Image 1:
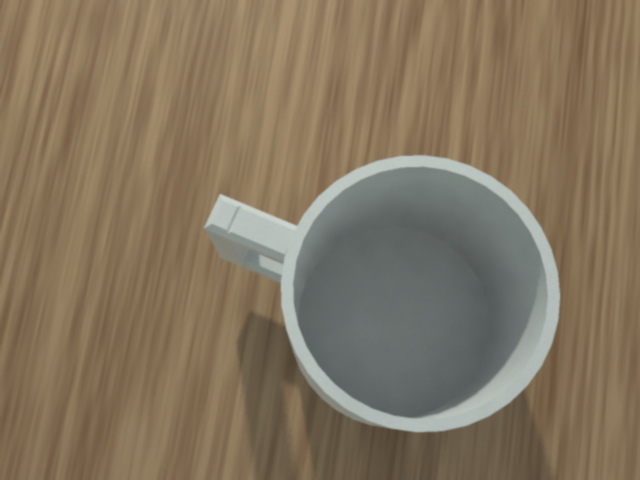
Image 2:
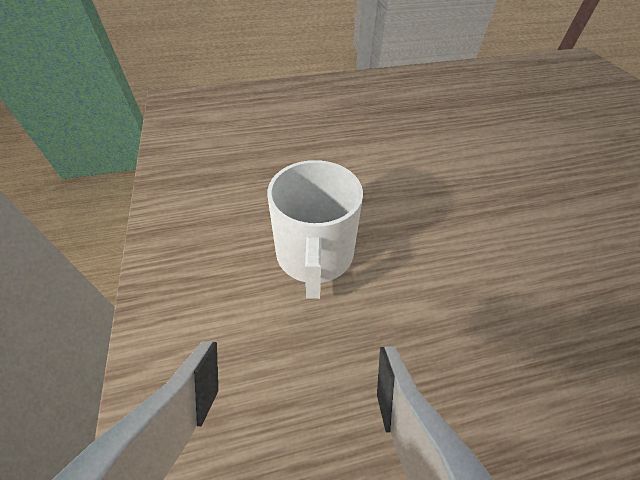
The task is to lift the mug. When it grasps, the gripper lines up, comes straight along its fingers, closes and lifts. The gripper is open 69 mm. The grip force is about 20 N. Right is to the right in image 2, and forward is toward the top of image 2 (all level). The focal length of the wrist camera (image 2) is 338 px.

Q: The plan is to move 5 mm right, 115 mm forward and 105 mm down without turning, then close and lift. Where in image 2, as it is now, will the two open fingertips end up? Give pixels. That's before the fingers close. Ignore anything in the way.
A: [274, 273] and [352, 275]

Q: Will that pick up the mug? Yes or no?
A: Yes

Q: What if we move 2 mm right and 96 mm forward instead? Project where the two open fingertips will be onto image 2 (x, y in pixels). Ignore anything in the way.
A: [251, 205] and [364, 209]

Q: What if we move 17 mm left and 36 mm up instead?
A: [147, 332] and [345, 338]

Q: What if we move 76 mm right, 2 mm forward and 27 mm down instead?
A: [383, 380] and [522, 384]

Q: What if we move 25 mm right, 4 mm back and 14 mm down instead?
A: [278, 385] and [430, 389]

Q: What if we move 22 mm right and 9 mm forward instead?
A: [270, 346] and [424, 351]

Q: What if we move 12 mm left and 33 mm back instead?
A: [167, 456] and [354, 462]

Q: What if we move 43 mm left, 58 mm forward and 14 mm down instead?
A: [167, 270] and [288, 273]

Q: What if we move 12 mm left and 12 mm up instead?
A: [182, 356] and [353, 361]
